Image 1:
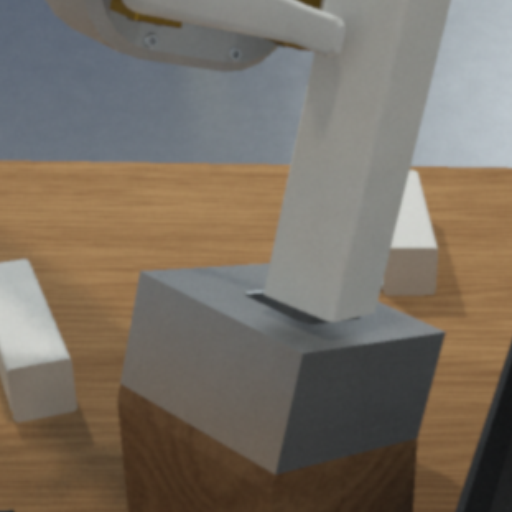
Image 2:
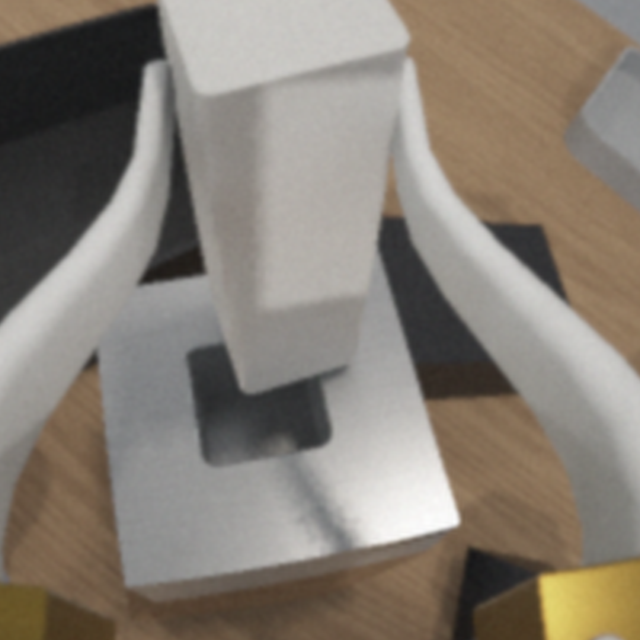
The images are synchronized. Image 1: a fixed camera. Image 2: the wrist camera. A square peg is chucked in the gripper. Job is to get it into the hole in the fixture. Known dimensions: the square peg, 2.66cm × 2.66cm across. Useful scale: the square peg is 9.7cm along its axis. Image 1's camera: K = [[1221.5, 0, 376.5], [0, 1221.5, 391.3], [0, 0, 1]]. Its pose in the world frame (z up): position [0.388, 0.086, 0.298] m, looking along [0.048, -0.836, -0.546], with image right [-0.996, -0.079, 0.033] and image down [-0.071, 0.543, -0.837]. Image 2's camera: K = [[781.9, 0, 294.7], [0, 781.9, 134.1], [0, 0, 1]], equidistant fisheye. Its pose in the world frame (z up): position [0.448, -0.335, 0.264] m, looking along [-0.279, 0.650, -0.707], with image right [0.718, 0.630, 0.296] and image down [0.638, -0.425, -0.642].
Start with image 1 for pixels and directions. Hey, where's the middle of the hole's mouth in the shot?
x=303, y=305
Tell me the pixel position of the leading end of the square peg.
x=319, y=303
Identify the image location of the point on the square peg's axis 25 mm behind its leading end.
x=337, y=225
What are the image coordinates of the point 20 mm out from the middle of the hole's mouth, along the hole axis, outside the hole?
x=316, y=245
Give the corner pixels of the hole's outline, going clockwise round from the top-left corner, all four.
x=241, y=292, x=301, y=287, x=364, y=317, x=306, y=324
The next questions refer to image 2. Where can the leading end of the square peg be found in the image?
x=283, y=326
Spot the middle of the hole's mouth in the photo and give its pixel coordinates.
x=257, y=395
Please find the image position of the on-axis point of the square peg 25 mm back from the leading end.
x=281, y=274
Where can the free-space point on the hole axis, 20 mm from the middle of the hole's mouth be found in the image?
x=253, y=363
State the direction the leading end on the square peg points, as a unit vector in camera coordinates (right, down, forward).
[0.00, 0.62, 0.78]
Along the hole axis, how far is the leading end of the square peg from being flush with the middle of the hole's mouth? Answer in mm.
6.1 mm
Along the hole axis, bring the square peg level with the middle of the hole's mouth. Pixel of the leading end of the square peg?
x=283, y=337
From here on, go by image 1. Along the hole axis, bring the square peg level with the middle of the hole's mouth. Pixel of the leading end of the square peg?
x=315, y=321
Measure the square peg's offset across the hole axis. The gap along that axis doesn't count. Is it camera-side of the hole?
Yes.
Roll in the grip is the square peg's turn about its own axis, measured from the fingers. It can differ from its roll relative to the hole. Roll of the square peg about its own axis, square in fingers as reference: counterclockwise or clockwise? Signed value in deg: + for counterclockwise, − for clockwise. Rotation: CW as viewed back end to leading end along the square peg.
+17.2
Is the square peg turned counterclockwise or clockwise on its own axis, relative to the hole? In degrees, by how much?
7.3° counterclockwise
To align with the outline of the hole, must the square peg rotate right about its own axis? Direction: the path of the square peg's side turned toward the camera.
no
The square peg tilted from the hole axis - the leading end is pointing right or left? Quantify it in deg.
0.0°
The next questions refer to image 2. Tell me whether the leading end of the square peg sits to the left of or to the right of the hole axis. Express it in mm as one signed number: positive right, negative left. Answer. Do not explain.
+6.9
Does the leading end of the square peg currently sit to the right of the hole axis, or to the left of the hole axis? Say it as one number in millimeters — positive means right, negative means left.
+6.9
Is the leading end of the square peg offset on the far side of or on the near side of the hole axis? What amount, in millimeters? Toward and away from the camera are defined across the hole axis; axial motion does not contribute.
14.0 mm to the far side
